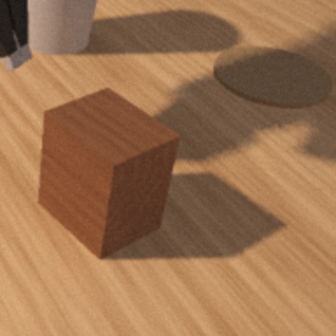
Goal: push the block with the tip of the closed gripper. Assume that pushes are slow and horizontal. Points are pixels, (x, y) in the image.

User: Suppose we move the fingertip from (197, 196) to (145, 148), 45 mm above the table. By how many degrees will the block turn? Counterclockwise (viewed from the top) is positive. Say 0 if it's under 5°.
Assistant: 31
